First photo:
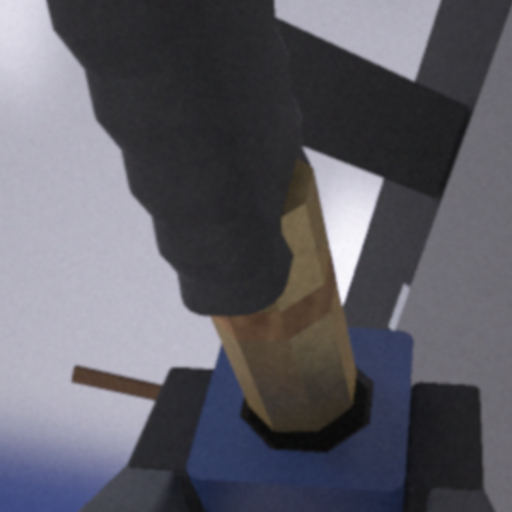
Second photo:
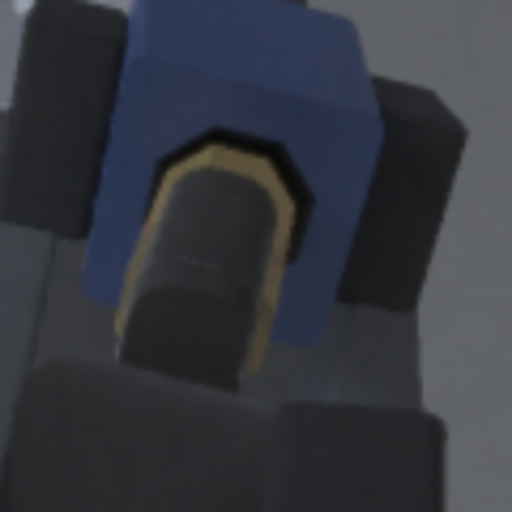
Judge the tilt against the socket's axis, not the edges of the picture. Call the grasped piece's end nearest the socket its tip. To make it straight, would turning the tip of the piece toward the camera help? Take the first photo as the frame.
No
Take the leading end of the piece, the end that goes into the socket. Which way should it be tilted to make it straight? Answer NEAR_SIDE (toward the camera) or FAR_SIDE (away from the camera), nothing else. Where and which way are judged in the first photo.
FAR_SIDE
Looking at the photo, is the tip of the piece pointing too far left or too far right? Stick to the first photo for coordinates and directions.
It's pointing too far right.
